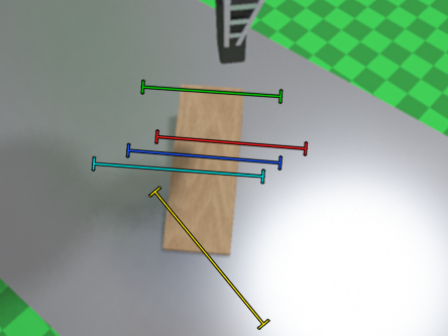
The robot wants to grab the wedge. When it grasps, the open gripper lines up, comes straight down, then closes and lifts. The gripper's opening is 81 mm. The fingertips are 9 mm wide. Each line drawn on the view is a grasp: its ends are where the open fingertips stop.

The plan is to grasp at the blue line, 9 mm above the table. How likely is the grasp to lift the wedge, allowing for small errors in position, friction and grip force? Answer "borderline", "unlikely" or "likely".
likely
